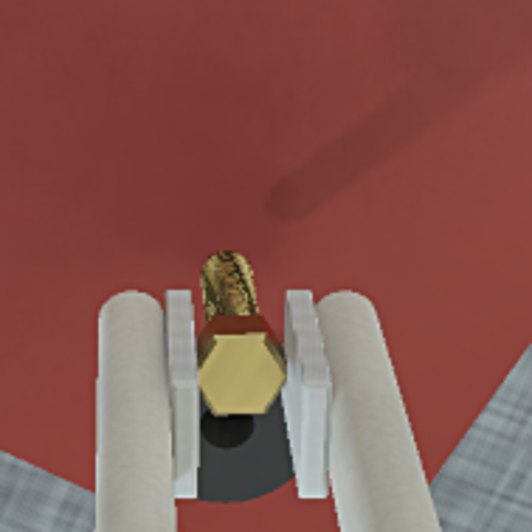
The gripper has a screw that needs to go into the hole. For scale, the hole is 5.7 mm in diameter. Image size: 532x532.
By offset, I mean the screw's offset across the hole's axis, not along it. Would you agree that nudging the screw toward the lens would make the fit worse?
Yes
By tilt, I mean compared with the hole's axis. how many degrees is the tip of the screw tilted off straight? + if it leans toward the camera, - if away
-2°
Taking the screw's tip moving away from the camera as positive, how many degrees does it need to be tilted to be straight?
-2°
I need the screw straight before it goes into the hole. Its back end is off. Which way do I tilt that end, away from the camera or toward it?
Away from the camera.
